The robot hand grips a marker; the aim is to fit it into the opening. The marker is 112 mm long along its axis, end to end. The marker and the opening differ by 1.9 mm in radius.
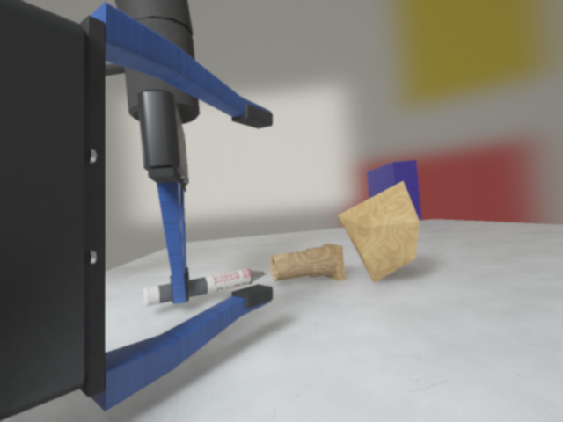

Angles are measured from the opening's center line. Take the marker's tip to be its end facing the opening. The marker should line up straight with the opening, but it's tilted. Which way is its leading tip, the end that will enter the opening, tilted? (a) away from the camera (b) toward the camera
a
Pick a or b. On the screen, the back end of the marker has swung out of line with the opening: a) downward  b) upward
a
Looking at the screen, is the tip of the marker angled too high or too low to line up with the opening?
Too high
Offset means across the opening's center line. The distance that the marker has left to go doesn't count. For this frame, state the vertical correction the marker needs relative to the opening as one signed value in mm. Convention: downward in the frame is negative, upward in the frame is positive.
+3.6 mm
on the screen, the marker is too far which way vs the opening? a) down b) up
a
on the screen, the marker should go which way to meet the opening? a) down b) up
b
